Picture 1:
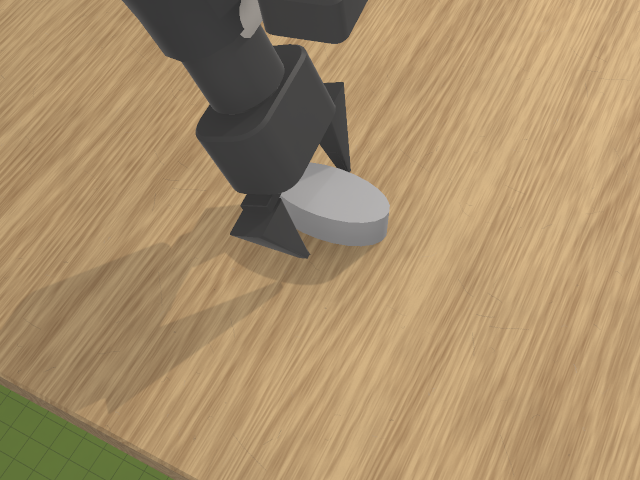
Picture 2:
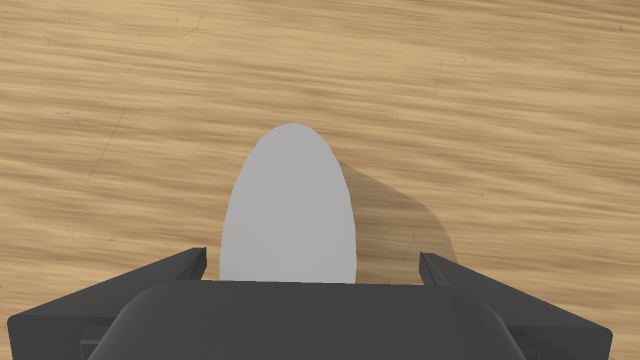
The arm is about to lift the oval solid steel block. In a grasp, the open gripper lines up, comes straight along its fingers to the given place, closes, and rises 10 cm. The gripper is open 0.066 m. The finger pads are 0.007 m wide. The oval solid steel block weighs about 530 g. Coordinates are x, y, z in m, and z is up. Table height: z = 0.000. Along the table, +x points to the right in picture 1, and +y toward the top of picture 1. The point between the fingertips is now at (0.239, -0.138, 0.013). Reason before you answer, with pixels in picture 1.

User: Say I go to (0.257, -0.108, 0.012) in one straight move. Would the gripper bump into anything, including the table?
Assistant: Path of the gripper's tip: (326, 213) to (354, 176)
Height above the table: 0.013 m to 0.012 m
After 0.022 m, a finger hits the oval solid steel block at (317, 224).
Answer: Yes
